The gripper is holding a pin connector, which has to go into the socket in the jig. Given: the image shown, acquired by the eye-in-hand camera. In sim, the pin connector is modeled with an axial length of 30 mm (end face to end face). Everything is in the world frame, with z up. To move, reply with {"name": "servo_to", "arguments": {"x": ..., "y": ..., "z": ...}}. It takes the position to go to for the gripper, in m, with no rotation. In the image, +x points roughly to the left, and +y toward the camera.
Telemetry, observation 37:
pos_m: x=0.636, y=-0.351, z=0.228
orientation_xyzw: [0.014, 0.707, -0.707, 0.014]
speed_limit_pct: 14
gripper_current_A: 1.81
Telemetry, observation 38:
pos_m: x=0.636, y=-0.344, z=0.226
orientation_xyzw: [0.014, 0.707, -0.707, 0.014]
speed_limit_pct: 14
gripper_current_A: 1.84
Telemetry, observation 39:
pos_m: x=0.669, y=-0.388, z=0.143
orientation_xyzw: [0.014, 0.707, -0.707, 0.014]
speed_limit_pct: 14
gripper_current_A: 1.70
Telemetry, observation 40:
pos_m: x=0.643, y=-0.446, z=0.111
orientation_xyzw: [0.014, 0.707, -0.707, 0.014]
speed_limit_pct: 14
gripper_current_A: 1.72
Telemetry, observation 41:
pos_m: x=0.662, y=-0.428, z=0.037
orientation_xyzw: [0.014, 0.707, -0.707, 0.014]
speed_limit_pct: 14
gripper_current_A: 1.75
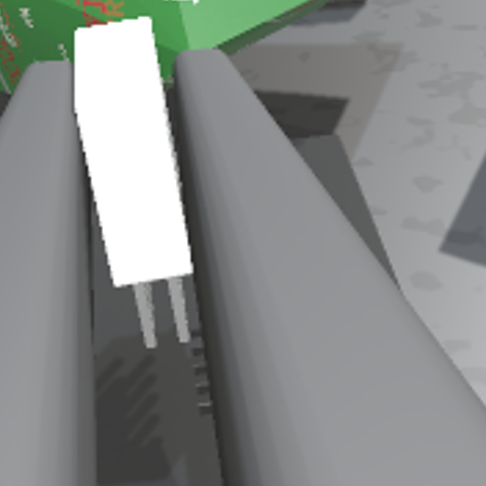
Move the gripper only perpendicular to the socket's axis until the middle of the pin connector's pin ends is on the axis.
{"name": "servo_to", "arguments": {"x": 0.657, "y": -0.425, "z": 0.037}}
